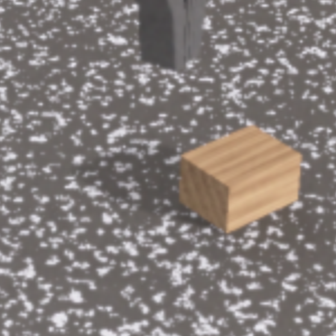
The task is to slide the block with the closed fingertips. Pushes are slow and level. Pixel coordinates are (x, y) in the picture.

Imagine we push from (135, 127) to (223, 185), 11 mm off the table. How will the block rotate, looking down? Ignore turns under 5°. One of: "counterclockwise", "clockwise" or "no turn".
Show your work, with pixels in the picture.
In the picture, it goes mostly right.
The center of mass is at (239, 177). Projected to the push's height, it's at (240, 173).
The push's line passes below the center of mass.
Pushing right, below the center of mass, turns it counterclockwise.
Answer: counterclockwise
